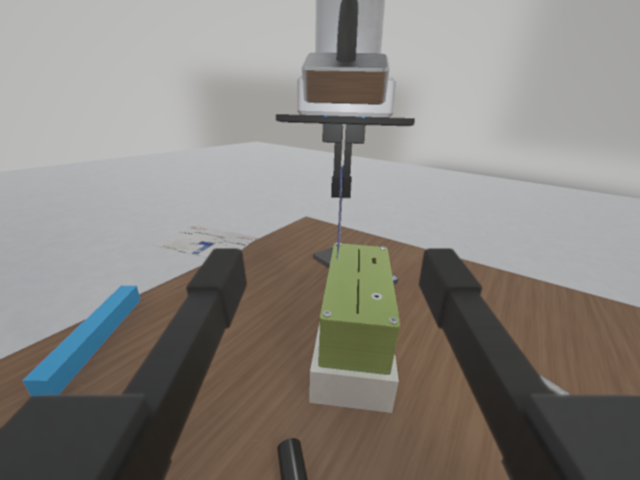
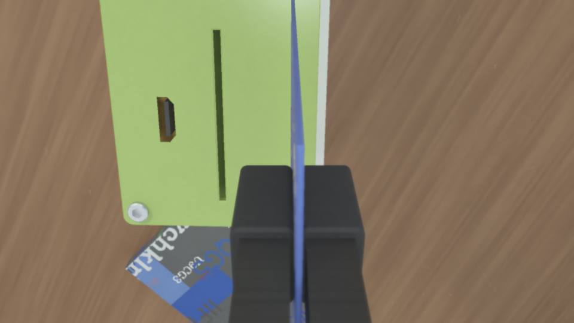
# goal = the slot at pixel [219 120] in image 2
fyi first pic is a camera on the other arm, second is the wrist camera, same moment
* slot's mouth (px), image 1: x=358, y=259
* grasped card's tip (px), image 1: x=338, y=250
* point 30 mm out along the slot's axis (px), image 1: x=361, y=234
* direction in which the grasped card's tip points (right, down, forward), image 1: [-0.03, 0.94, 0.33]
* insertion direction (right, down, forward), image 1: [-0.05, 0.90, 0.44]
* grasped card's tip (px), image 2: x=292, y=99
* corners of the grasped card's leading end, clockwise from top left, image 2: x=291, y=4, x=294, y=4, x=293, y=179, x=290, y=179
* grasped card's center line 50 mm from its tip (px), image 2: x=294, y=190
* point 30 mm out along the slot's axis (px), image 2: x=203, y=153
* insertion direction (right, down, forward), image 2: [0.02, -0.36, 0.93]
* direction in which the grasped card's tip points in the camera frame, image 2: [0.00, -0.46, 0.89]
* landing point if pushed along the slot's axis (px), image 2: x=293, y=87
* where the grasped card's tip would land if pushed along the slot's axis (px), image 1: x=337, y=262
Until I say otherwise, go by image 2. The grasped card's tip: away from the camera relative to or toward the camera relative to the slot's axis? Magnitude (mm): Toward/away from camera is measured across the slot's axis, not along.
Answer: toward, 17.2 mm
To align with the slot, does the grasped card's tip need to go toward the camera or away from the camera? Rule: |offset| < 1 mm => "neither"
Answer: away
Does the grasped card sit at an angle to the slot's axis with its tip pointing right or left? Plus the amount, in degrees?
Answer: left, 3°
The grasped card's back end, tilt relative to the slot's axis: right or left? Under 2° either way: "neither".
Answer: right
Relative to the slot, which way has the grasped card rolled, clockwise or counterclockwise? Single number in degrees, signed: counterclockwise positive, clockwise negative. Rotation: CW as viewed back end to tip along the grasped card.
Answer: 1
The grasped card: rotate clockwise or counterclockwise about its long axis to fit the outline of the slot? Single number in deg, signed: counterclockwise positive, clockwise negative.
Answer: -1
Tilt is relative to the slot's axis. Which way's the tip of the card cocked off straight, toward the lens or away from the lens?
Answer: Toward
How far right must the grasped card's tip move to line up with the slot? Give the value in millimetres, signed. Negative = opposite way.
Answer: -18.5
